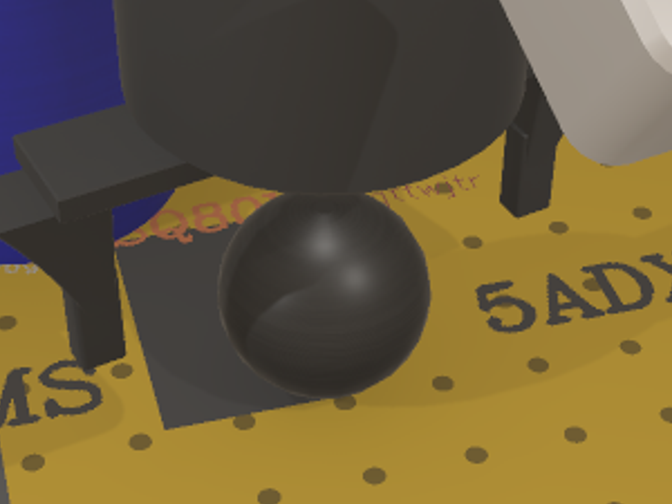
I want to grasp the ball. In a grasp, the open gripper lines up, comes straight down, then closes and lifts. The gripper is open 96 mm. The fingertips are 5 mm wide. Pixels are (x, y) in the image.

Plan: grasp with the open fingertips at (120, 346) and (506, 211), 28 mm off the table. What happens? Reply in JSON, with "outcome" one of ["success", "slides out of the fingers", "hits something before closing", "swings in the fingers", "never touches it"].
{"outcome": "success"}
